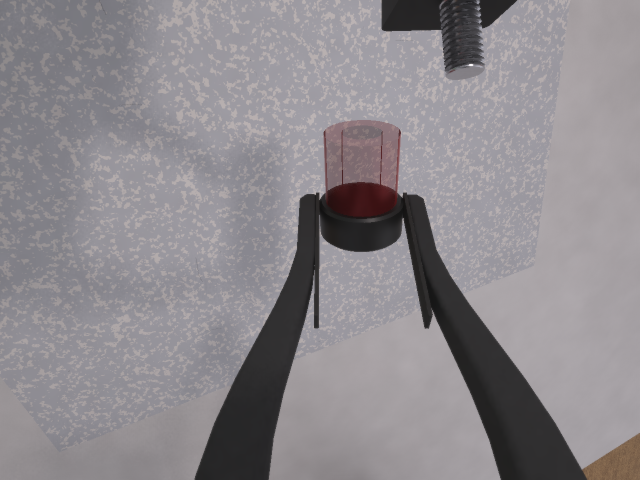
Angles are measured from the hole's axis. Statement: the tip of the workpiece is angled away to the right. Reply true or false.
true
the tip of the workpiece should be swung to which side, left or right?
left
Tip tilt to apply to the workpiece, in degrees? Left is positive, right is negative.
+9°
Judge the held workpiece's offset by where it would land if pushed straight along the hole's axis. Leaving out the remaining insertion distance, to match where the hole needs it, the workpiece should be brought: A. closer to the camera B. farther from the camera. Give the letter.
A
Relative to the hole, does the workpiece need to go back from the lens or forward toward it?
Forward toward the lens, 7.7 mm.
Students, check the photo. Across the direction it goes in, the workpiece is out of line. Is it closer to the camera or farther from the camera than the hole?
Farther
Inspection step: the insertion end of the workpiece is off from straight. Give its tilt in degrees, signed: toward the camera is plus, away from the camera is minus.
31°
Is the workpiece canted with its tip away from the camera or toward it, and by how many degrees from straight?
Tip toward the camera, 31°
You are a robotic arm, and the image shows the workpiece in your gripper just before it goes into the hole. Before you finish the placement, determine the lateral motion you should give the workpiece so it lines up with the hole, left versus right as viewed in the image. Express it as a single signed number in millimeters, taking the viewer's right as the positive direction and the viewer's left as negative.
-19.9 mm
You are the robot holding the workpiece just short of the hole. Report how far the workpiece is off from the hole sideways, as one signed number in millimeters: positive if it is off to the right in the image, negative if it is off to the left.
+19.9 mm
